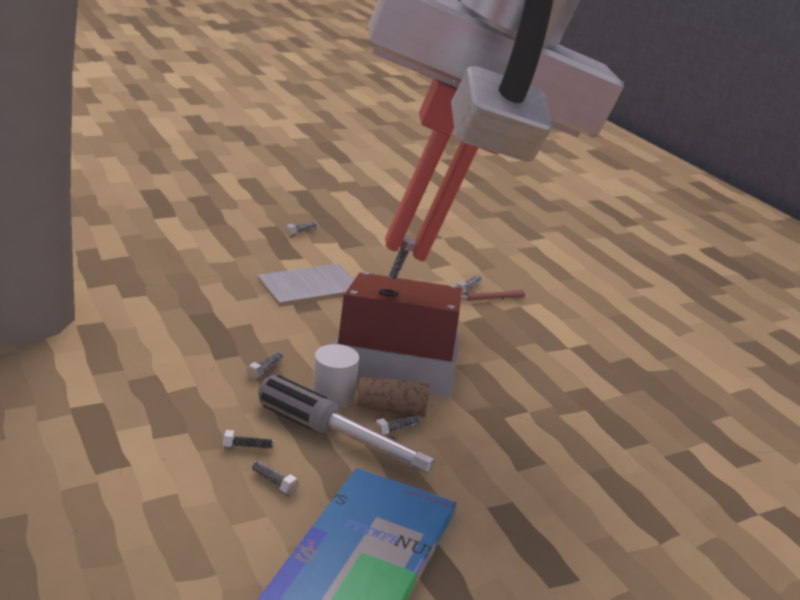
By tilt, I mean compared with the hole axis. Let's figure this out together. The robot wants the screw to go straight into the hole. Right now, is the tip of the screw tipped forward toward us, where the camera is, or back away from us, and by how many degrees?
Back away from us, 12.5 degrees.
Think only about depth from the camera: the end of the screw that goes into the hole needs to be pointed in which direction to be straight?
Toward the camera
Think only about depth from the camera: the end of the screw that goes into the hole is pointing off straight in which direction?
Away from the camera
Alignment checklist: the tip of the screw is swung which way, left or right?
left
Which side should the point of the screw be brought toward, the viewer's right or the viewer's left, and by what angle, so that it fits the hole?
The viewer's right, 15.5°
